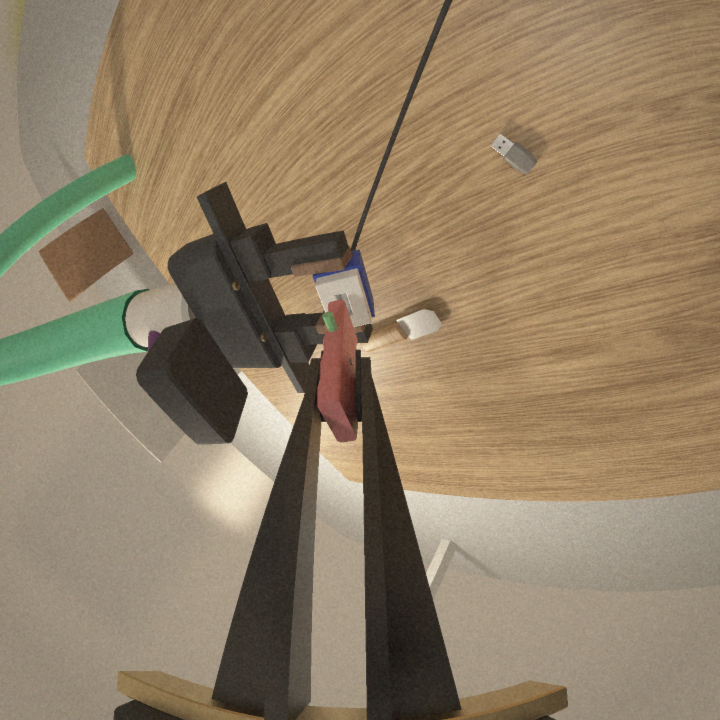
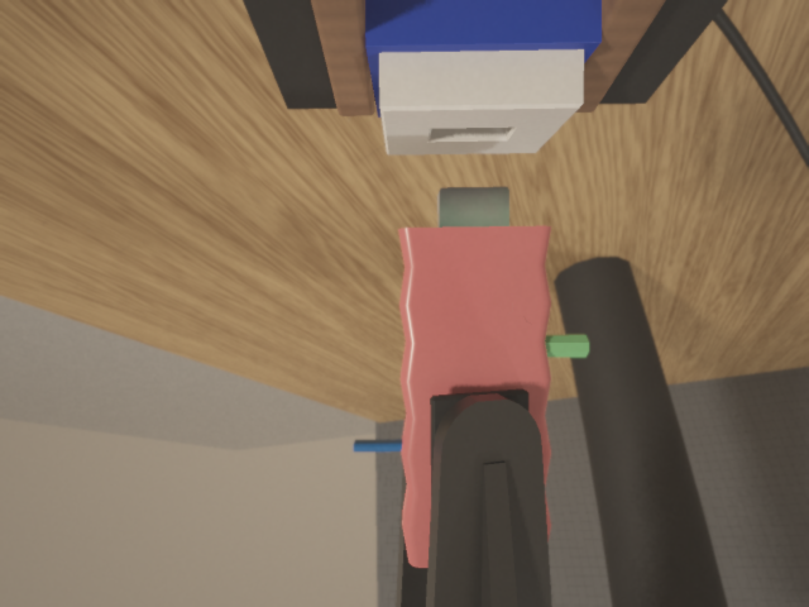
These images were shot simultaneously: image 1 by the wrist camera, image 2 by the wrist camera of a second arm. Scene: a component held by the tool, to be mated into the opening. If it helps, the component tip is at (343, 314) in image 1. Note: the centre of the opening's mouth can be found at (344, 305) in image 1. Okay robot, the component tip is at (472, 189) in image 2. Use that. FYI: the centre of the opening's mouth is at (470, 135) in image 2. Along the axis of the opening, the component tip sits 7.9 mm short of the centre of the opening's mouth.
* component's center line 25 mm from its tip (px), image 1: (341, 354)
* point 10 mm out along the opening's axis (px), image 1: (343, 318)
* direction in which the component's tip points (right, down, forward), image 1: [-0.01, -0.67, 0.74]
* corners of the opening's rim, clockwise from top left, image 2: (432, 129), (513, 128), (505, 140), (430, 141)
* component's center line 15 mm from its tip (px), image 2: (473, 291)
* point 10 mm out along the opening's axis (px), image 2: (470, 203)
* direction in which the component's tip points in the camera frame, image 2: [-0.01, -1.00, -0.04]
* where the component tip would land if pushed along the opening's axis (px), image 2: (472, 135)
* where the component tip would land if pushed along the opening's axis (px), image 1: (344, 304)
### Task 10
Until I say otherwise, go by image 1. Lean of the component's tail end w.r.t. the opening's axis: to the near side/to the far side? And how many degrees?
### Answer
0.0°
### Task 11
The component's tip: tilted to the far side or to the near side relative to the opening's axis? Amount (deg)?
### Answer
0.0°
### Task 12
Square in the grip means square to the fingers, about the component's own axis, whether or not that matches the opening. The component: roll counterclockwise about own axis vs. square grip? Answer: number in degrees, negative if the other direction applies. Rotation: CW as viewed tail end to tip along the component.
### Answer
13.2
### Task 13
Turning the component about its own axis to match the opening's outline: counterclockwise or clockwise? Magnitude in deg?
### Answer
0.0°
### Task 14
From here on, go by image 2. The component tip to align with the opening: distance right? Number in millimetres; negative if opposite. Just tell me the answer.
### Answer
-0.3
